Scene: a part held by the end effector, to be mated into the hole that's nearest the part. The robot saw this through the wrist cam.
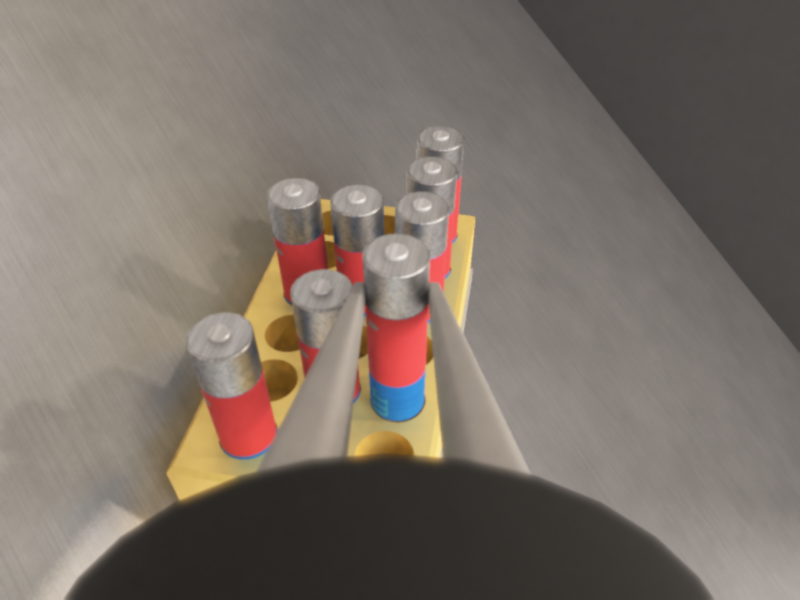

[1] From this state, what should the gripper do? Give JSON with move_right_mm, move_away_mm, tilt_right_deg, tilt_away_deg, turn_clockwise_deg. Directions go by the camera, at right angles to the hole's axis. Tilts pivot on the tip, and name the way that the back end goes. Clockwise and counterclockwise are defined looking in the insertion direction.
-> {"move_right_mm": 0.1, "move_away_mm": 0.2, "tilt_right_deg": 0, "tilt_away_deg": 0, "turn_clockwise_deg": 0}
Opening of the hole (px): [397, 399]
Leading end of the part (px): [397, 399]
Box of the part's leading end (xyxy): [370, 378, 424, 421]
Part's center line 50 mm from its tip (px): [396, 293]
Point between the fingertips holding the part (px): [396, 291]
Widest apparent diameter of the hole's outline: 55 px
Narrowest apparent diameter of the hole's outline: 45 px
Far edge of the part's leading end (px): [397, 378]
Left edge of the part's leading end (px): [370, 399]
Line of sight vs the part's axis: 36°
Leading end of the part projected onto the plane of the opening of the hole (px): [397, 399]
